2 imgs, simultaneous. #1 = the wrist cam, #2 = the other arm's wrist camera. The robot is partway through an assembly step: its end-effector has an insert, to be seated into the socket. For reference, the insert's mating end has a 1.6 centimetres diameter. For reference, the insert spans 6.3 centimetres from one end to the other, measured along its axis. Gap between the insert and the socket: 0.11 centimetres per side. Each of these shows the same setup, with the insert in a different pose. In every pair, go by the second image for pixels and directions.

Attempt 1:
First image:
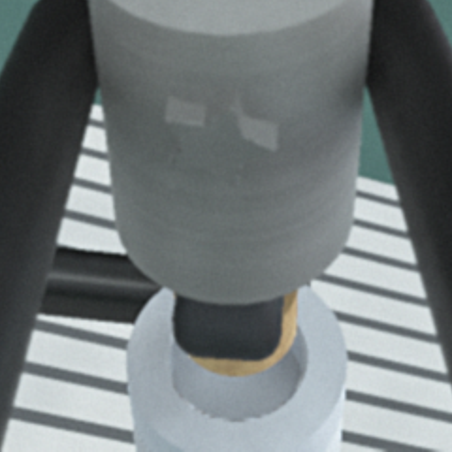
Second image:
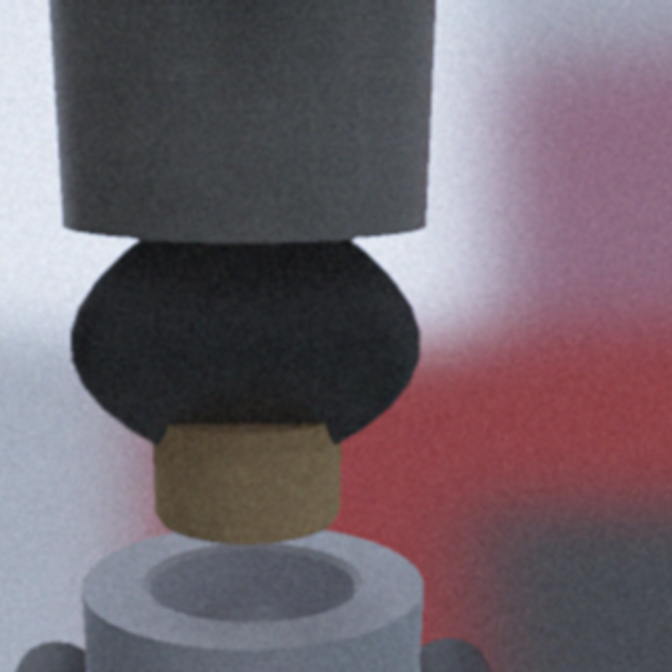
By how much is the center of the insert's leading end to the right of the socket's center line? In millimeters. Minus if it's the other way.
-0.4

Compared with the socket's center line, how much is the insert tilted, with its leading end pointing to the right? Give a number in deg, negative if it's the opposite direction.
0

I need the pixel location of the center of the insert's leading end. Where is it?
[247, 515]

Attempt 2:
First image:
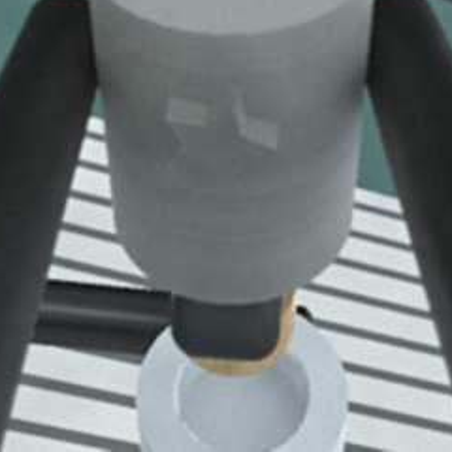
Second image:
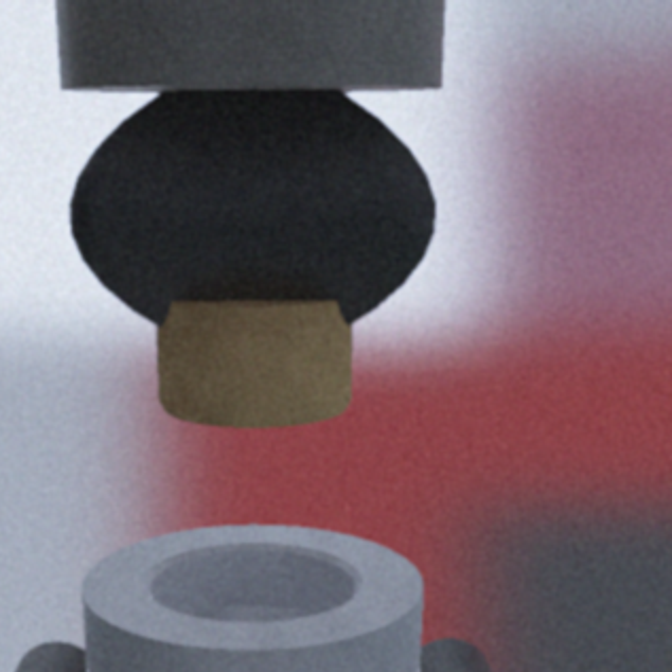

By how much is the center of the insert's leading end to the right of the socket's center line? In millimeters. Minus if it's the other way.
+0.3

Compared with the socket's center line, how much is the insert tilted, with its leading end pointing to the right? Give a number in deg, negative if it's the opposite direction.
0

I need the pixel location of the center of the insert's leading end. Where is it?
[255, 405]

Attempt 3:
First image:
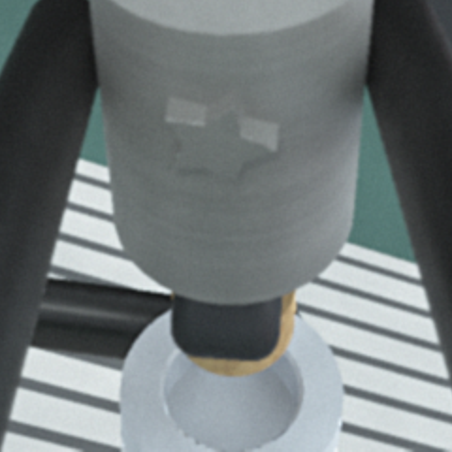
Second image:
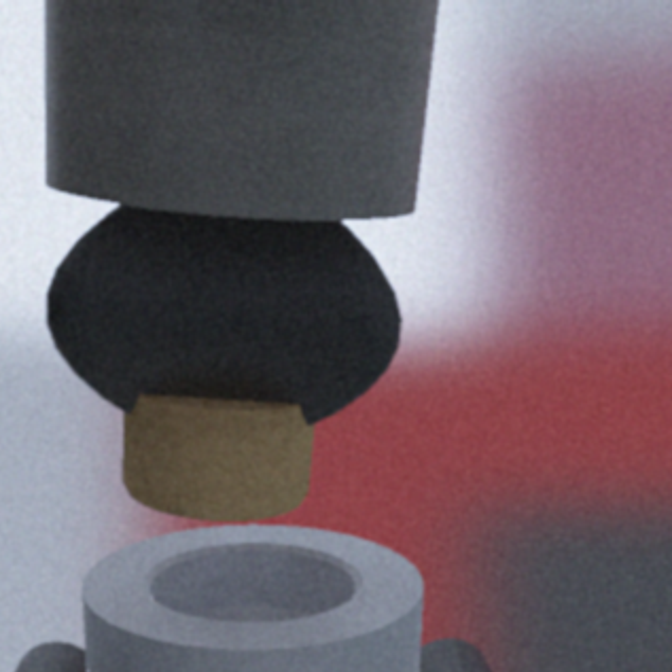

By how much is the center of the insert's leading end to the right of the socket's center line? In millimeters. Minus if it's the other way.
-3.2

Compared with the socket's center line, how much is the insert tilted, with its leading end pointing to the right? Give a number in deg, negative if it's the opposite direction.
-4

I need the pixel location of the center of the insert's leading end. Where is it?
[215, 490]
